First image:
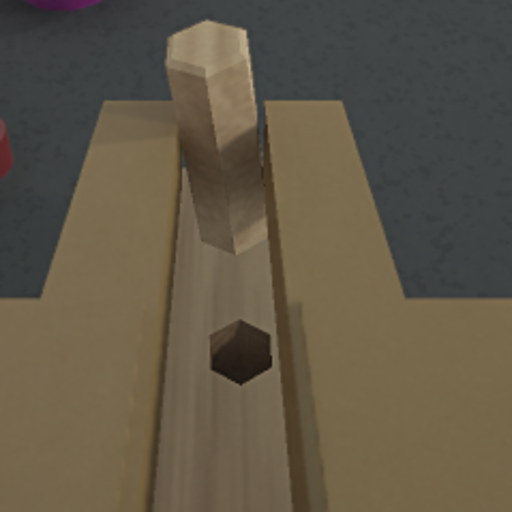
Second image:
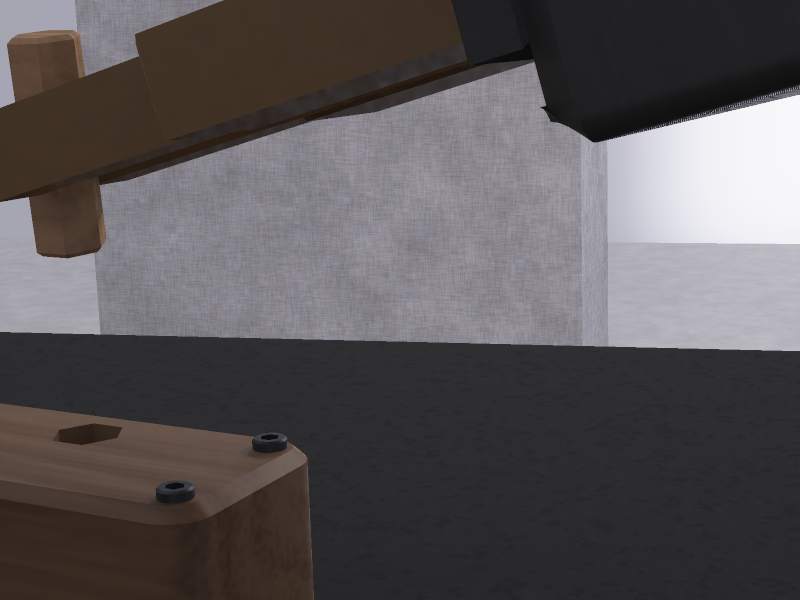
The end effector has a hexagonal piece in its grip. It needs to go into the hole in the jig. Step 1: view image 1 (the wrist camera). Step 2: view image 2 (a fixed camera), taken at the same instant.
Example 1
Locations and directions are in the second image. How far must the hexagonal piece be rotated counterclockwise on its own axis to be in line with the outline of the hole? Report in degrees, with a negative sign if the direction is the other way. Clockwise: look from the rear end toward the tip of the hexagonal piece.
0
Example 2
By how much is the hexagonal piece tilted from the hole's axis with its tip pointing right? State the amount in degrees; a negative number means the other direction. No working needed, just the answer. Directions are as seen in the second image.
3
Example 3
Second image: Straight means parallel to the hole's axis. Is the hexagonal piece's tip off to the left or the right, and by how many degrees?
The right, 3°
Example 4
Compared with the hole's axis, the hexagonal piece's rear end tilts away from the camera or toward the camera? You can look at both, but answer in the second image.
Toward
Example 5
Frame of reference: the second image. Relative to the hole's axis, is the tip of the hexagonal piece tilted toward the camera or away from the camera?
Away
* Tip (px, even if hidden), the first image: [236, 226]
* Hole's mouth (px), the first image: [240, 351]
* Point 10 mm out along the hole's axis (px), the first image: [238, 310]
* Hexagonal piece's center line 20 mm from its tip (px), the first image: [218, 118]
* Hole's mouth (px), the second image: [87, 433]
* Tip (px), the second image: [72, 250]
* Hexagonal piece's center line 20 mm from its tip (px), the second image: [54, 116]
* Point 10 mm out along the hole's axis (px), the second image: [82, 370]
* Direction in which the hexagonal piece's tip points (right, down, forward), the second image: [0.07, 0.95, 0.29]
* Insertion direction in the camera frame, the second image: [0.03, 0.98, 0.21]
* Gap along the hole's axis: 2.84 cm
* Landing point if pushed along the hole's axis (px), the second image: [87, 433]
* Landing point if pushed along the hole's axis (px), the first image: [240, 350]
